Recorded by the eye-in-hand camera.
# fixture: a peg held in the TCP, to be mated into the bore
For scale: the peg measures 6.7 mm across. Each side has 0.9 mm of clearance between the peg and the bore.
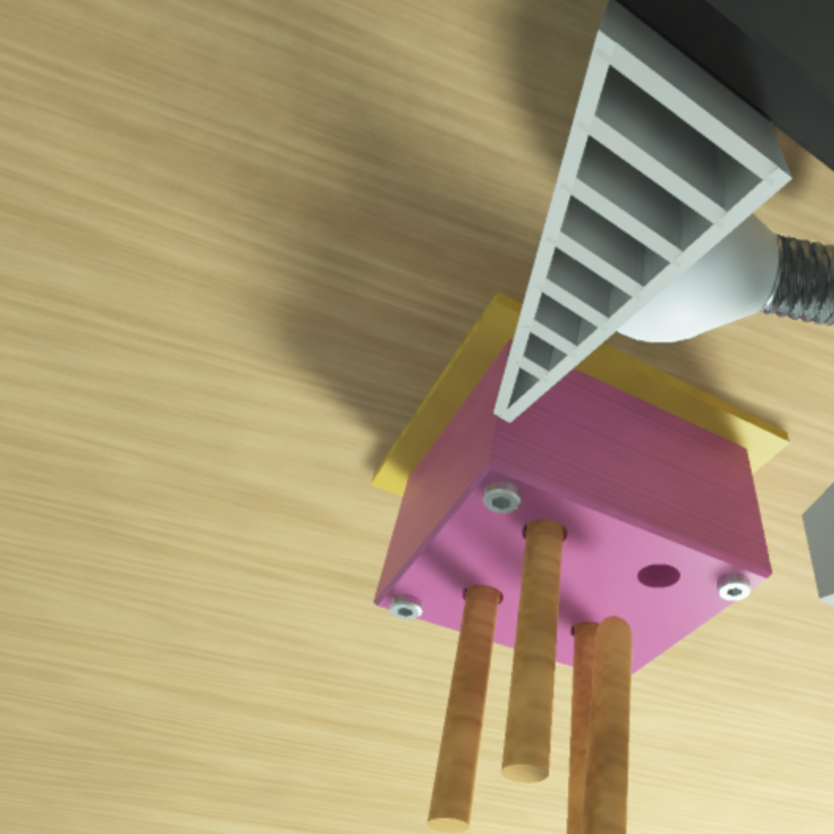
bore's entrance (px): [658, 576]
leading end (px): [614, 619]
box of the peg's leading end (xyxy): [606, 614, 623, 623]
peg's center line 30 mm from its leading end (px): [605, 807]
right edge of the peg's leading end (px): [623, 619]
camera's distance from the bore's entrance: 14.7 cm
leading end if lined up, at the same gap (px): [661, 616]
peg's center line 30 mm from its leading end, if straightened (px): [616, 812]
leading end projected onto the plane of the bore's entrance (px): [614, 578]
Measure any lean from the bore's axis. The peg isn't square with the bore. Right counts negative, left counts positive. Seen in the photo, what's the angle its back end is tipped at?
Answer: 3°
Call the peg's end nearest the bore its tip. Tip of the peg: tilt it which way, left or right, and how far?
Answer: 3° to the left
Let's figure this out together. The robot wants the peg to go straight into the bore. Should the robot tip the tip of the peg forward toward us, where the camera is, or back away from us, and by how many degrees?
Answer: Forward toward us, 3 degrees.
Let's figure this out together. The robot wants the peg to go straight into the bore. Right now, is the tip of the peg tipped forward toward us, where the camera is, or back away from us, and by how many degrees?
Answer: Back away from us, 3 degrees.
